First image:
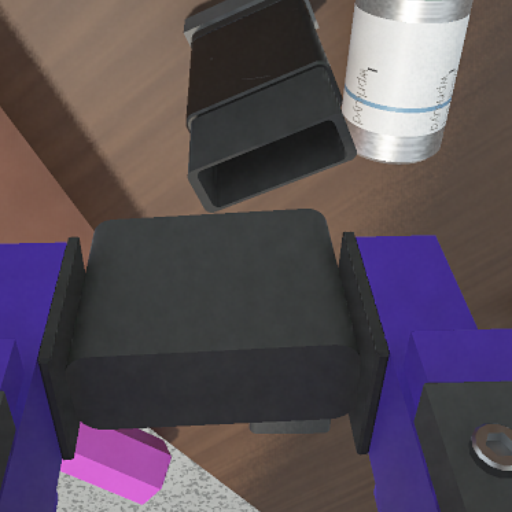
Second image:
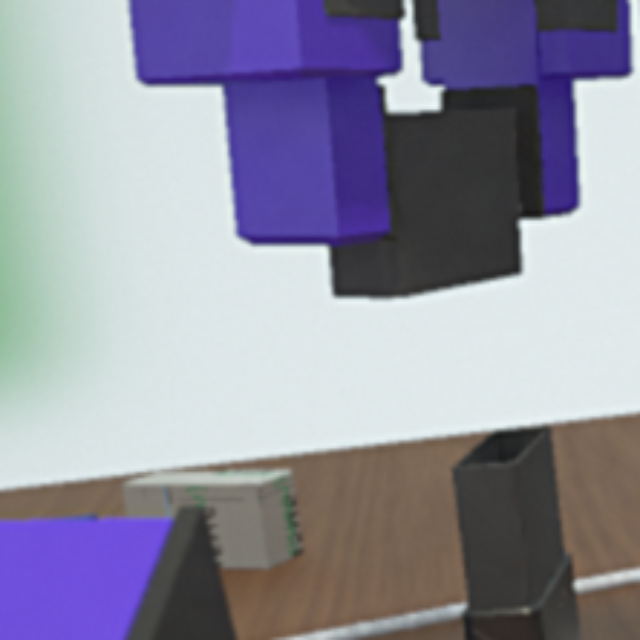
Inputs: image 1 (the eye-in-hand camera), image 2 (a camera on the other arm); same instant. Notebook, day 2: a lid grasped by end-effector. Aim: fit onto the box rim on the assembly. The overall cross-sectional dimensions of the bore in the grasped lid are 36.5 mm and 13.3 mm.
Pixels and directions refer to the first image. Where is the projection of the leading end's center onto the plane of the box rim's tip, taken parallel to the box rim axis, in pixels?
[211, 159]
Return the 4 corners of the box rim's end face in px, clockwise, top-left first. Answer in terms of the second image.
[449, 469], [493, 429], [552, 425], [515, 464]
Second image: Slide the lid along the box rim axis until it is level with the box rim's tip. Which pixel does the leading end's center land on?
[453, 461]
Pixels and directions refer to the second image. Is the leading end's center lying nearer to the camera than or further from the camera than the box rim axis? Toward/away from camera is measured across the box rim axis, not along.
Nearer
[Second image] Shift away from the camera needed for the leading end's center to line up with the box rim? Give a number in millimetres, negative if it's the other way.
8.8
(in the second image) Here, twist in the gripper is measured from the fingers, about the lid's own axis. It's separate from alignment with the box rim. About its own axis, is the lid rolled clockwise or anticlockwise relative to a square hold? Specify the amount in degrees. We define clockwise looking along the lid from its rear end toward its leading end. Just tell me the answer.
3° anticlockwise
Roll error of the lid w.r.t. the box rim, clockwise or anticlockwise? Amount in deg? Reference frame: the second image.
21° clockwise
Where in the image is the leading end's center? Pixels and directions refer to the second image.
[432, 285]
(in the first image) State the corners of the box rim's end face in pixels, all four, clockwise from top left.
[184, 173], [341, 111], [359, 157], [207, 214]
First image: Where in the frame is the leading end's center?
[211, 248]
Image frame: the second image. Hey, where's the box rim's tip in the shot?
[504, 445]
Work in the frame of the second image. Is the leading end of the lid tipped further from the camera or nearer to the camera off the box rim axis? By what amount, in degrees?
1° further
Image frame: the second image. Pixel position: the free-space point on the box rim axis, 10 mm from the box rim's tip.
[497, 390]
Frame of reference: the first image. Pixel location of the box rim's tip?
[271, 165]
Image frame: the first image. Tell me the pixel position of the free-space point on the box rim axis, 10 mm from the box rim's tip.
[275, 191]
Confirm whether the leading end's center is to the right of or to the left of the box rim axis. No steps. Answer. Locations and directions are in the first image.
Left
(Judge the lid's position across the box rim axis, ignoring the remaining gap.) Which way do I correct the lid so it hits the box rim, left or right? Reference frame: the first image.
right
